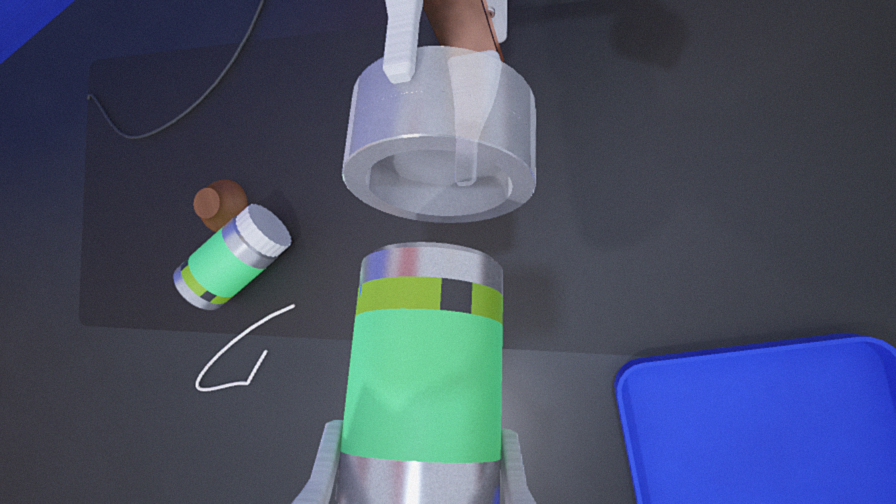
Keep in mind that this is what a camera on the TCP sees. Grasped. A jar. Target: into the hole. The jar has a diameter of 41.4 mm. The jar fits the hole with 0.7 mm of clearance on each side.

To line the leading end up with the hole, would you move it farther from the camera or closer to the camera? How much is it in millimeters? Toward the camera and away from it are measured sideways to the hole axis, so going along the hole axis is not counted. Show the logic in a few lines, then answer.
Leading end at (433, 263), hole at (438, 187)
Gap along the axis ≈ 21.0 mm
Pushed straight in, it lands at (437, 198)
Its miss has a component of 11.4 px farther from the camera
Scale that way ≈ 1.42 px/mm
Offset = 11.4 / 1.42 = 8.0 mm
Answer: closer, 8.0 mm
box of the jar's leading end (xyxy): [369, 242, 496, 280]
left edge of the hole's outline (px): (366, 182)
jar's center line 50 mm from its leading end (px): (421, 444)
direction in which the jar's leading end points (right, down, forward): [0.05, -0.95, 0.31]
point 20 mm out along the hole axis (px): (434, 251)
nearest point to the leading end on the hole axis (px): (434, 255)
